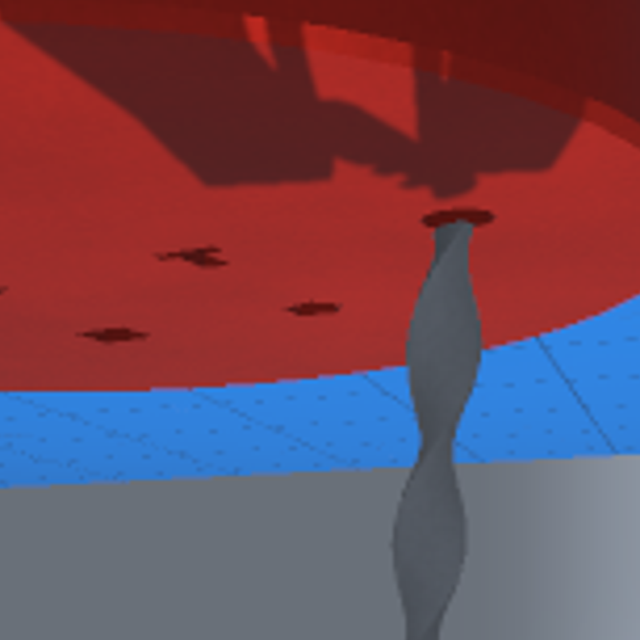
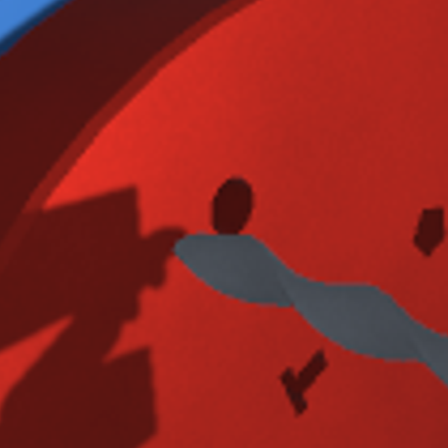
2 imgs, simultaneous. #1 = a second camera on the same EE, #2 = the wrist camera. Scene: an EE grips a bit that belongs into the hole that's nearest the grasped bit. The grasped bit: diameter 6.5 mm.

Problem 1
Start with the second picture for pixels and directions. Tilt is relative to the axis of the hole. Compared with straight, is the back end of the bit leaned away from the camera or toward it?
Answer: Away from the camera
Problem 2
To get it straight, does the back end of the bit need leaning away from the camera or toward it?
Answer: Toward the camera
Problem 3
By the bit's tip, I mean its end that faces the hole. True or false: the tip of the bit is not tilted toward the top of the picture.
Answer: False
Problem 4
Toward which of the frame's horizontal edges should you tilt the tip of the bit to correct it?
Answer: Toward the bottom edge
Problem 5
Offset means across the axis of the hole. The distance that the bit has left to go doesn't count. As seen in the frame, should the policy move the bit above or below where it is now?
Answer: Above
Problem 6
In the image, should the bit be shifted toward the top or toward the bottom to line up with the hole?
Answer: Toward the top
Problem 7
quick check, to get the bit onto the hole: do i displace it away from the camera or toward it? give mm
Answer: away from the camera, 7 mm
